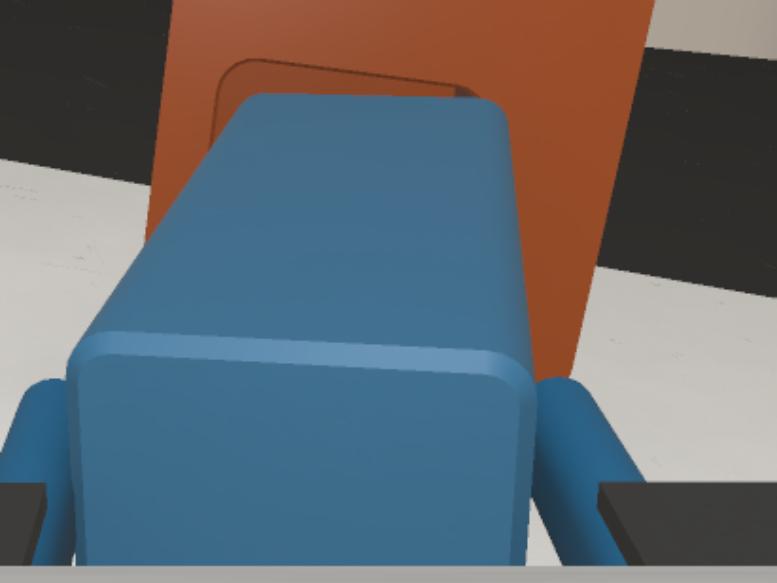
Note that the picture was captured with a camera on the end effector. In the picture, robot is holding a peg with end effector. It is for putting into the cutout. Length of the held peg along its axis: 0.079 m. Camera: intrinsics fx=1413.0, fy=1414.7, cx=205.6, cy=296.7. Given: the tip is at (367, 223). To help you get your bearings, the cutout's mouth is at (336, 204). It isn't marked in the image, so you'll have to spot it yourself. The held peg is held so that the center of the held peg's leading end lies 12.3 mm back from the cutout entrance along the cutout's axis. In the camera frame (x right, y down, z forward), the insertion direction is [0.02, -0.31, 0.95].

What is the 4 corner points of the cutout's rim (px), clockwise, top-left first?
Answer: (224, 57), (490, 92), (442, 343), (190, 311)
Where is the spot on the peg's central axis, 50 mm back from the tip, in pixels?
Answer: (330, 389)
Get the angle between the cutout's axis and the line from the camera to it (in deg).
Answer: 14.9 degrees
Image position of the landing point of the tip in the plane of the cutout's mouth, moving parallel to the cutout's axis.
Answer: (359, 199)
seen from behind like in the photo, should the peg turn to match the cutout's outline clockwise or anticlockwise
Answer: clockwise
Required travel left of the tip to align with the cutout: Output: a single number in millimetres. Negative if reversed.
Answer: 2.9
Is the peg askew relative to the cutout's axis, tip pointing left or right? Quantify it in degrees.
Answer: Right, 8.8 degrees
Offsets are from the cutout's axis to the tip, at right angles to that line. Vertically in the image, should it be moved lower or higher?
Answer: Lower
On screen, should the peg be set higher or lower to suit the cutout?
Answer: lower
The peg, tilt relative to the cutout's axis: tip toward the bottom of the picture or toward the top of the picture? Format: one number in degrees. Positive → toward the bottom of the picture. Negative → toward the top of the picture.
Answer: -2.4
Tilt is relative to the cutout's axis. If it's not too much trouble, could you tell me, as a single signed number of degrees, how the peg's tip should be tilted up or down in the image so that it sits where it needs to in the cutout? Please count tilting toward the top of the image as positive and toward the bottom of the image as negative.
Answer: -2.4°
